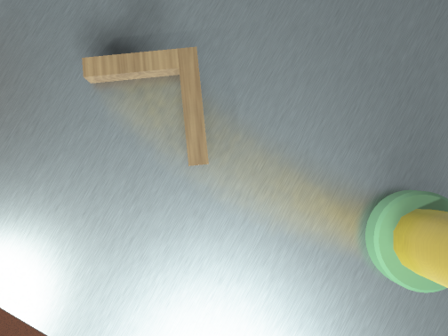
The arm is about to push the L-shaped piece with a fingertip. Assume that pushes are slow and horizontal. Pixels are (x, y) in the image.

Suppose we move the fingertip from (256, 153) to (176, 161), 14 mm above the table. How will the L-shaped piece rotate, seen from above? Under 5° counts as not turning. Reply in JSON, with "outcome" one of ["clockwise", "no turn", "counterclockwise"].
{"outcome": "clockwise"}
